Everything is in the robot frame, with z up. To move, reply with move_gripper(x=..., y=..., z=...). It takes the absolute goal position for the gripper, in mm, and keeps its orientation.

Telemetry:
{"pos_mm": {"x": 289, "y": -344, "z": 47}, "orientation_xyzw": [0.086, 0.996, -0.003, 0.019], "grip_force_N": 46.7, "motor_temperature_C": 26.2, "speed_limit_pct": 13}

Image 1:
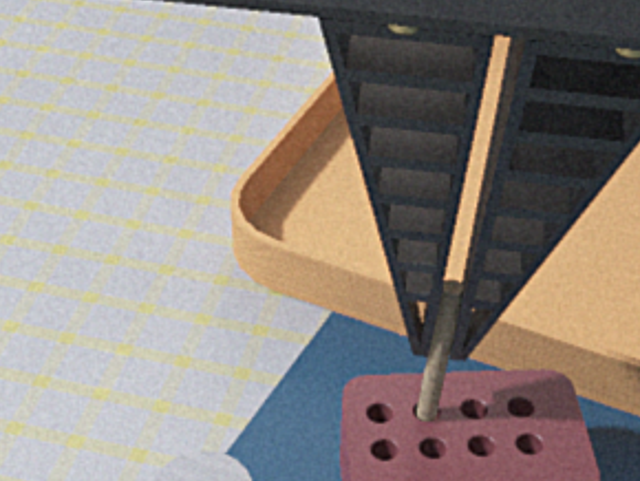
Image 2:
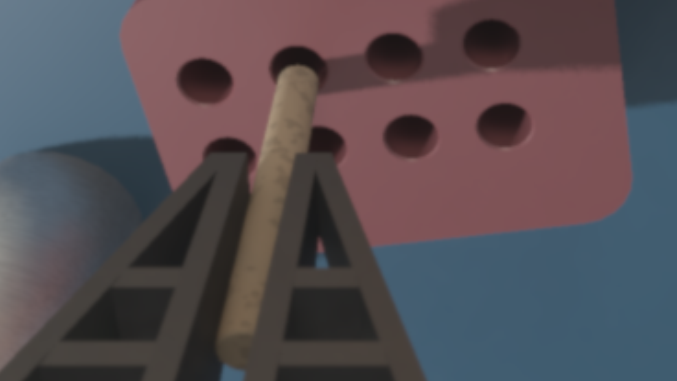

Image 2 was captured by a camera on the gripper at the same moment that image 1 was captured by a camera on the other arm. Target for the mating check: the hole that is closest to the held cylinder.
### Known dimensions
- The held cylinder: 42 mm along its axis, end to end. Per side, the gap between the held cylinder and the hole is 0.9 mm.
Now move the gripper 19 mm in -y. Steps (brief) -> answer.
Now at {"x": 289, "y": -344, "z": 47}
Move by {"x": 0, "y": -19, "z": 0}
x: 289 + 0 = 289
y: -344 - 19 = -363
z: 47 + 0 = 47
Final answer: move_gripper(x=289, y=-363, z=47)

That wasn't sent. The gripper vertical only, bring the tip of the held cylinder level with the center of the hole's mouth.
move_gripper(x=289, y=-344, z=47)
